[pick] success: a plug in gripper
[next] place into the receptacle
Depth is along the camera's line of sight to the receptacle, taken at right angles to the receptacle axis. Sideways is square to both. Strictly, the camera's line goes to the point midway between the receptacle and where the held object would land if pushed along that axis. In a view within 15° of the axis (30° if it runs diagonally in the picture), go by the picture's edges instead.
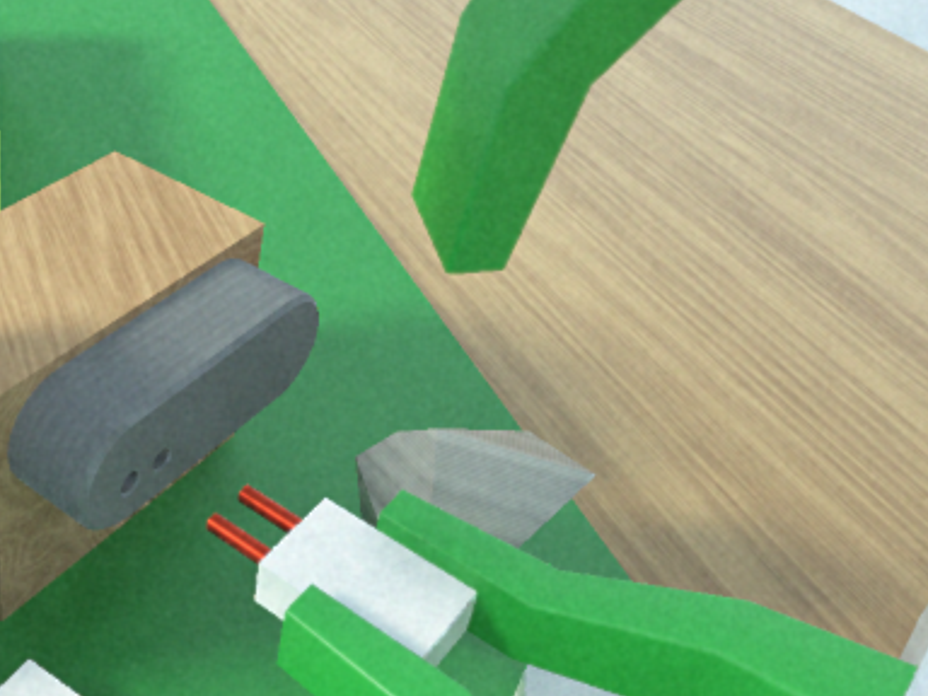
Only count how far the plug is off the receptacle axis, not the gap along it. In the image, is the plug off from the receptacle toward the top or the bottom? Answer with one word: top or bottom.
top
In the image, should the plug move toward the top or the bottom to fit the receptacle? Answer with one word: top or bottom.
bottom
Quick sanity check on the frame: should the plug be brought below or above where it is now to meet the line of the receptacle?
Below
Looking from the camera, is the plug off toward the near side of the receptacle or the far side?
Far side
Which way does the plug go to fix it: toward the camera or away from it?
Toward the camera, 1.9 mm.
